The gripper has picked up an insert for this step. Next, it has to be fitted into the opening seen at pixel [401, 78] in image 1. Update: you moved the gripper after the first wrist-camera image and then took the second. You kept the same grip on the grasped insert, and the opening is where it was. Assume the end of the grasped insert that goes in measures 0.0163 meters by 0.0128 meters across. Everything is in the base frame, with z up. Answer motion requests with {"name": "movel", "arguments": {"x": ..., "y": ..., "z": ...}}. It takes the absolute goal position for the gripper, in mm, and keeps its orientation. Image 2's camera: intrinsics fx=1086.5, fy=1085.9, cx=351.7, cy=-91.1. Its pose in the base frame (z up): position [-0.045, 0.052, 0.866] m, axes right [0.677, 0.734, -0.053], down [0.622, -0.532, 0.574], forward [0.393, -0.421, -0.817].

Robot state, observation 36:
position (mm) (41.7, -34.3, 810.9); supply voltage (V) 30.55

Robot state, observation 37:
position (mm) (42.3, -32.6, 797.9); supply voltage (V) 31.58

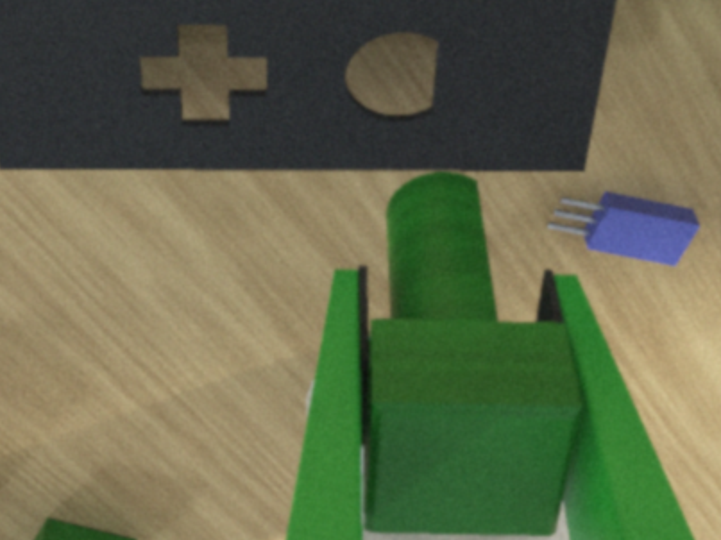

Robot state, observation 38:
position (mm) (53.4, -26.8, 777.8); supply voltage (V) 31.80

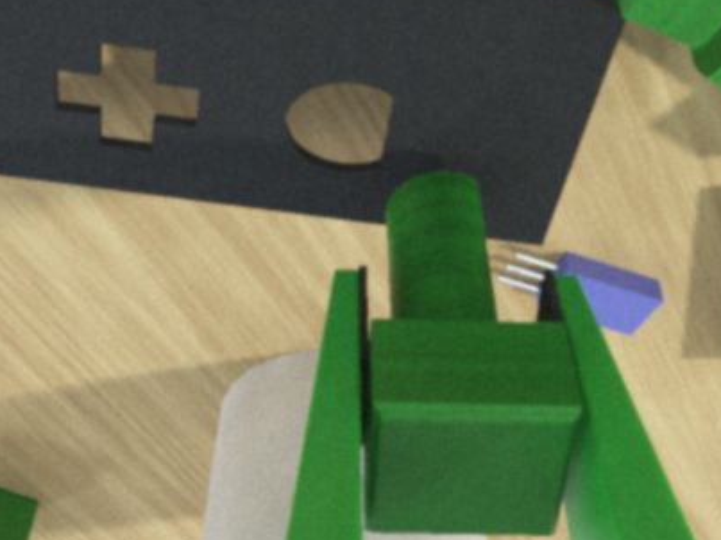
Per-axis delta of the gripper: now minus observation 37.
(11.1, 5.8, -20.1)

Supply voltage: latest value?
31.80 V

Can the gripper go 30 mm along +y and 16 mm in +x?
{"name": "movel", "arguments": {"x": 69.4, "y": 3.2, "z": 777.8}}
